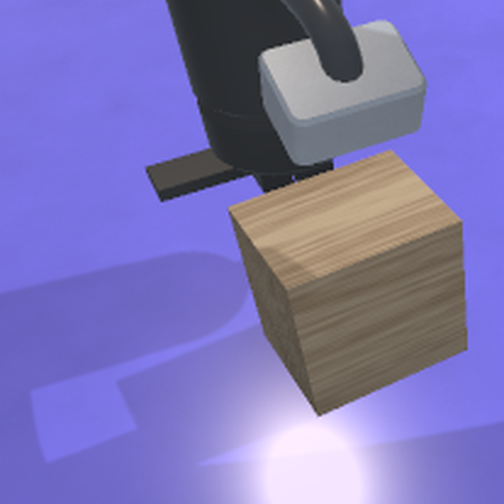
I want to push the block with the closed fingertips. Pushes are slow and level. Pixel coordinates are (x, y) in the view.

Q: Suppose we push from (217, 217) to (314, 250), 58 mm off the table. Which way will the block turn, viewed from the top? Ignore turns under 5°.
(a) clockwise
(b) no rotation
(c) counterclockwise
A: c

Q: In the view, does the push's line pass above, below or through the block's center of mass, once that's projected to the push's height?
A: Below it

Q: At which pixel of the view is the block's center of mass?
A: (354, 282)

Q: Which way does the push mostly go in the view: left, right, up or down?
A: right
